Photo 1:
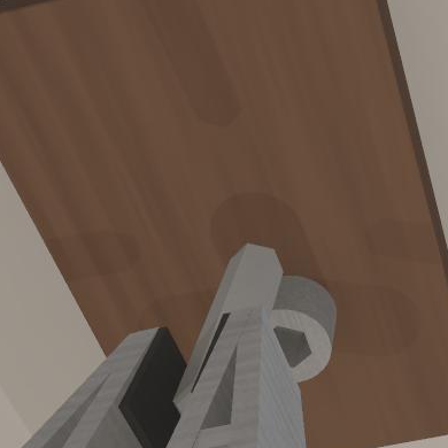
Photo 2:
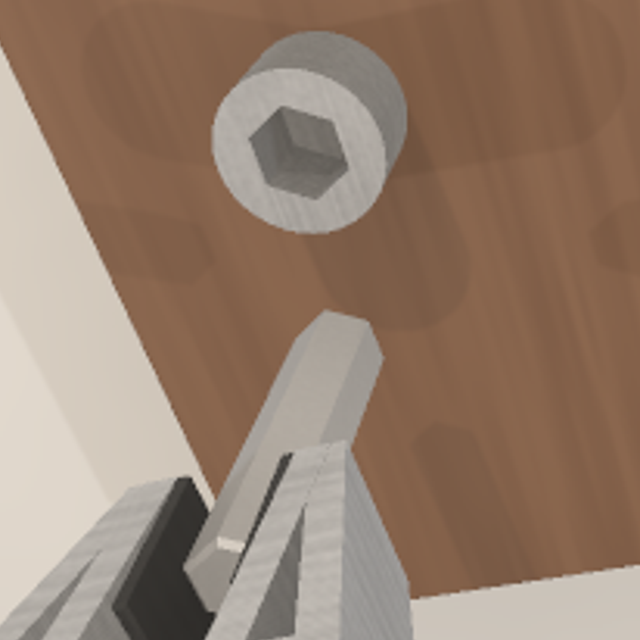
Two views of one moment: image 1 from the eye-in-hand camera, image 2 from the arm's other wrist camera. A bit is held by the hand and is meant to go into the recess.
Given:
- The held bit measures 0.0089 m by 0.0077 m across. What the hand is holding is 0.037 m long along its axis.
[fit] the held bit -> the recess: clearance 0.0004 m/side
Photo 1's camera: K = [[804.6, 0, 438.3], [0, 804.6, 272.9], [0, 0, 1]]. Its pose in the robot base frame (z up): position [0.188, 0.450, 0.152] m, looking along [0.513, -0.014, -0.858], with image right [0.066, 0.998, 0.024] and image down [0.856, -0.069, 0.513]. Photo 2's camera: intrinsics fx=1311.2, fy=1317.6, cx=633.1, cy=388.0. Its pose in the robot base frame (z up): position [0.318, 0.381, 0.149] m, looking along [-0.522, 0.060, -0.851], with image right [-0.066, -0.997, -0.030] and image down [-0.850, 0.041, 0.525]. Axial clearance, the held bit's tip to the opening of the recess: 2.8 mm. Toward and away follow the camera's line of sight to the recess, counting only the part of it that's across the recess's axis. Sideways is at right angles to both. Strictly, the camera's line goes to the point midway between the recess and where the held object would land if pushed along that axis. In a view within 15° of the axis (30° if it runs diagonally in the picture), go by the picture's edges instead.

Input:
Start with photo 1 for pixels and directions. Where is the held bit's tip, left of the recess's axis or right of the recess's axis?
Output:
left
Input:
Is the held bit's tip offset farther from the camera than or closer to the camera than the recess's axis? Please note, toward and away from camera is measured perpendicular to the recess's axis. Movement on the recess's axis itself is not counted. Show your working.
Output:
Photo 1: tip at (257, 263), recess at (285, 347)
Photo 2: tip at (341, 345), recess at (299, 153)
Let g be the gap along the axis, d the offset away from photo 1's camera, and s the offset to the right in photo 1
s ≈ -8.5 mm
In photo 1 it looks -12.6 mm out along the axis: 0.6 g + 0.8 d + 0.04 s = -12.6
In photo 2 it looks 13.7 mm out along the axis: 0.45 g - 0.85 d + 0.28 s = 13.7
Solving: g = 2.8 mm, d = -17.4 mm
Final answer: closer
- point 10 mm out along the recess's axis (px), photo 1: (277, 381)
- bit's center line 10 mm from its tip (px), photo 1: (246, 295)
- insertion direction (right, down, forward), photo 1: [-0.02, -0.51, 0.86]
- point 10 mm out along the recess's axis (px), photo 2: (271, 195)
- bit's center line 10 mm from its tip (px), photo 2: (319, 397)
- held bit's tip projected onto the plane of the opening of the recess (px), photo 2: (347, 331)
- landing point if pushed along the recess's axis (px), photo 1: (260, 255)
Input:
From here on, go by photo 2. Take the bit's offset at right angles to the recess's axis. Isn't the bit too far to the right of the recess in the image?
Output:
Yes
